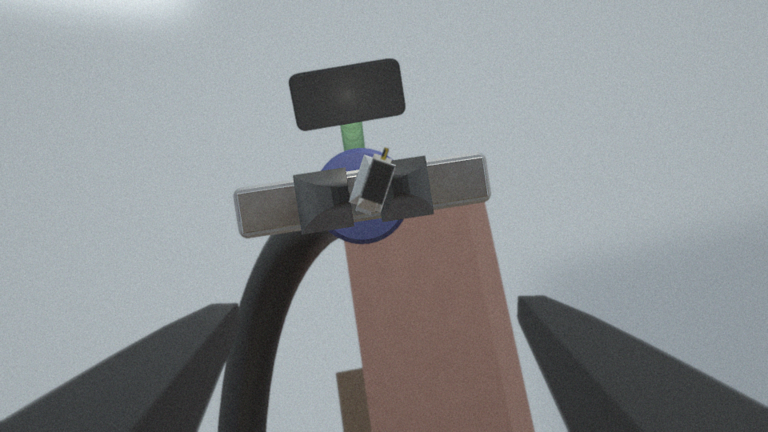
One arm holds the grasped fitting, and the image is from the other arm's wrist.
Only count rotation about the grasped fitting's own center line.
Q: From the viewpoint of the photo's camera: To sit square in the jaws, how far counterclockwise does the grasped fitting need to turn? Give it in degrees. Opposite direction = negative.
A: 27

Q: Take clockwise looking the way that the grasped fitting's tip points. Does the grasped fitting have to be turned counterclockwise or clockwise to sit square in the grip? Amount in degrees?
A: 27° clockwise

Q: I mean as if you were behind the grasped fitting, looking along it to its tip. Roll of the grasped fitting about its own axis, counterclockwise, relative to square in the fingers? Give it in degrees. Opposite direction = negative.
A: 27

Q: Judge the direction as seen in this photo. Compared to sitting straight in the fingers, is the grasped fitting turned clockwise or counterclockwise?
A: clockwise
